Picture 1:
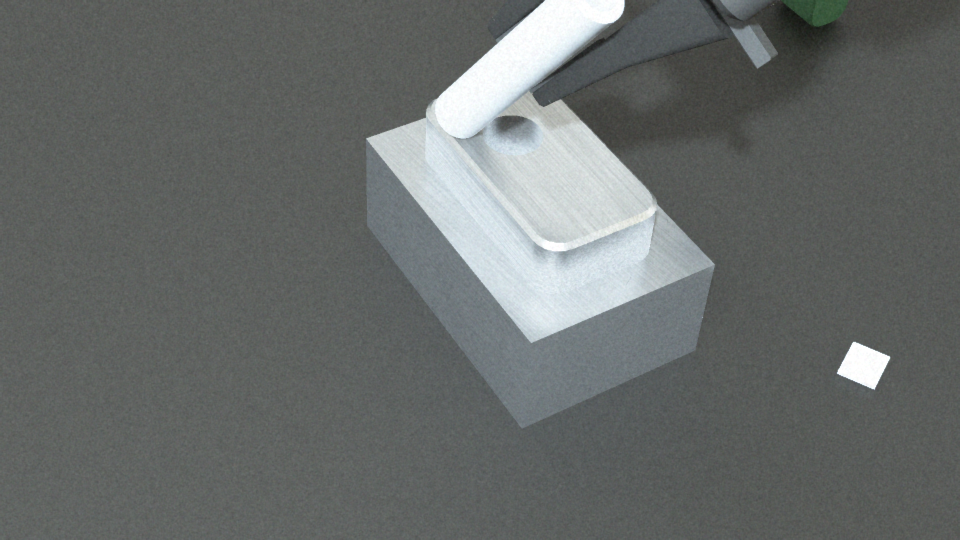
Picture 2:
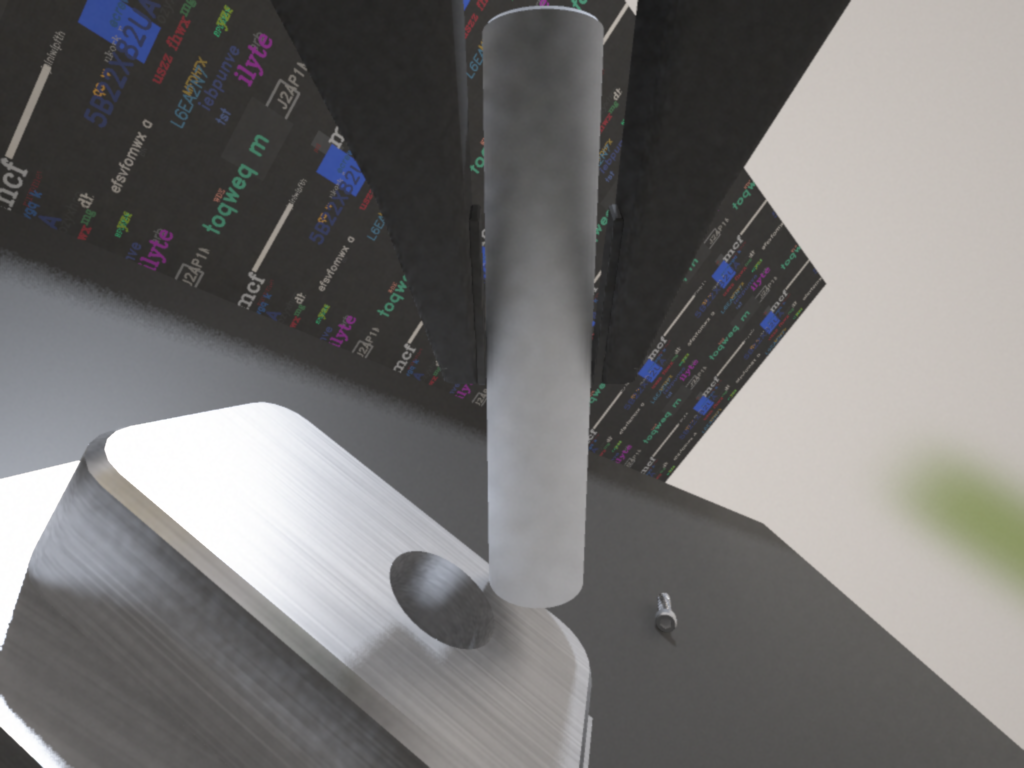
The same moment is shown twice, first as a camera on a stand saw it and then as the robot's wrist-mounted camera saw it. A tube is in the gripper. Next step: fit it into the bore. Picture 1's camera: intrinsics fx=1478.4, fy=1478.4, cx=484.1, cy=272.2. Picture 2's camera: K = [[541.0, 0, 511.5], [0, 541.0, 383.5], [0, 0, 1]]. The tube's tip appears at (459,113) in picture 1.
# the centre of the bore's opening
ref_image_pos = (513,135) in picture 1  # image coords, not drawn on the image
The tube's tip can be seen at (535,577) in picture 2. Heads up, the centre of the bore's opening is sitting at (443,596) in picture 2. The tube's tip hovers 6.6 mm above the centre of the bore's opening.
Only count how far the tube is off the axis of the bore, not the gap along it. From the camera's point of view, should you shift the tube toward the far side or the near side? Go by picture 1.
The near side

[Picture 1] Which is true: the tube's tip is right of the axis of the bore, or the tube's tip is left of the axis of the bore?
Left

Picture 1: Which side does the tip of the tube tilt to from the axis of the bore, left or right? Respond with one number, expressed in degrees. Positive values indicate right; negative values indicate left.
-25

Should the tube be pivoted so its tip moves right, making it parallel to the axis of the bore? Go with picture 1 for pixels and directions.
Yes

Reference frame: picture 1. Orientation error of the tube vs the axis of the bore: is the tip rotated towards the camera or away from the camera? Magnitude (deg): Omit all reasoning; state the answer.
Away, 24°

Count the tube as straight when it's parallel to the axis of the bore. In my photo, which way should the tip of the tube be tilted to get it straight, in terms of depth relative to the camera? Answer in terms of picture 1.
Toward the camera
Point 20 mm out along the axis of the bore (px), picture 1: (516,93)
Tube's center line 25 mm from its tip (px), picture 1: (489,88)
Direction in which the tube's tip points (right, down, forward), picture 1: [-0.45, 0.28, 0.85]
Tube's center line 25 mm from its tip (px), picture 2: (537,467)
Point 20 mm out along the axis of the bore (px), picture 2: (503,515)
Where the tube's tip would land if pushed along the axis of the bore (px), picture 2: (518,600)
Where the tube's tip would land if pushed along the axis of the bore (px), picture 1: (458,127)
